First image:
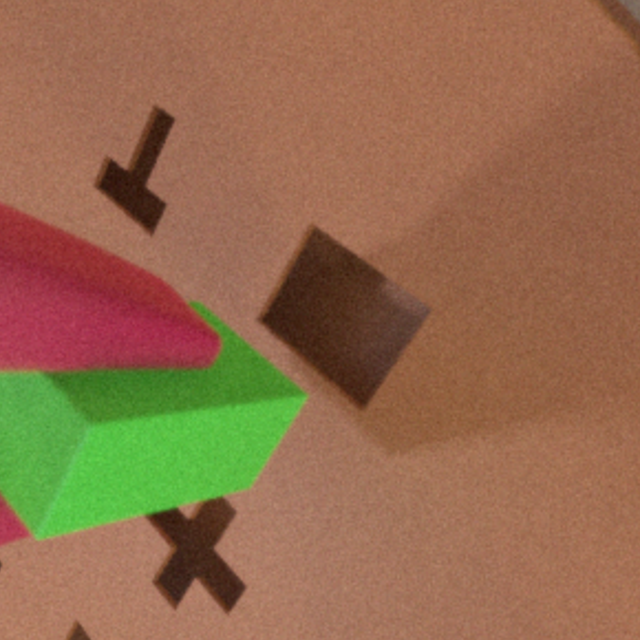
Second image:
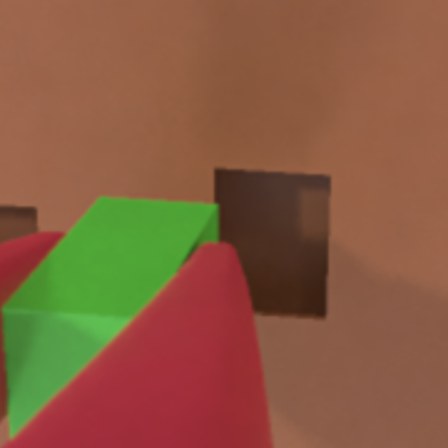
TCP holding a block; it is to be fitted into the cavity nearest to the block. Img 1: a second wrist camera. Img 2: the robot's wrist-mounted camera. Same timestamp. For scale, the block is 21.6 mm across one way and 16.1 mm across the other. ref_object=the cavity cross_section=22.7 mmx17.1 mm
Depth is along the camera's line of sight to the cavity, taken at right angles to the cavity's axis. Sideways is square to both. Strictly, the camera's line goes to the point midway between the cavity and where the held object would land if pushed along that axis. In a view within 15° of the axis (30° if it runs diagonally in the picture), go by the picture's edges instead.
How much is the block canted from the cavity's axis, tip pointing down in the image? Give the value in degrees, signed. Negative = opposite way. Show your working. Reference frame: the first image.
Tip at (225, 392)
30 mm back along its center line: (61, 413)
If it were straight, that would be at (56, 406)
The difference has a component of 6.3 px down in the image
At about 8.62 px/mm, that's 6.3 / 8.62 = 0.7 mm
Its rear end leans asin(0.7 / 30) = 1° that way, so its tip points up in the image
Final answer: -1

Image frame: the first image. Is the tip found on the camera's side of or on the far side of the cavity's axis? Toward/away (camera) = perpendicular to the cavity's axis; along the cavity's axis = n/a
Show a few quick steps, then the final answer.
The first image: tip at (225, 392), cavity at (336, 315)
The second image: tip at (160, 273), cavity at (271, 245)
Let g be the gap along the axis, d the offset away from the first image's camera, and s the offset downward in the first image
s ≈ 10.2 mm
In the first image it looks 14.3 mm out along the axis: 0.55 g + 0.83 d - 0.06 s = 14.3
In the second image it looks 10.2 mm out along the axis: 0.36 g - 0.44 d + 0.82 s = 10.2
Solving: g = 15.0 mm, d = 8.1 mm
Final answer: Far side
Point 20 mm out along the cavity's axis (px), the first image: (245, 314)
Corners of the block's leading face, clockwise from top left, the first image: (200, 300), (309, 395), (250, 488), (153, 391)
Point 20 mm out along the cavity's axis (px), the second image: (247, 293)
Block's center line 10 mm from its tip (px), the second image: (142, 303)
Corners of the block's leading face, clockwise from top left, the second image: (100, 196), (218, 203), (218, 349), (106, 340)
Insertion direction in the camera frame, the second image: [0.09, -0.31, 0.95]
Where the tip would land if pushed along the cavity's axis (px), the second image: (185, 239)
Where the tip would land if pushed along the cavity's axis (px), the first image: (291, 387)
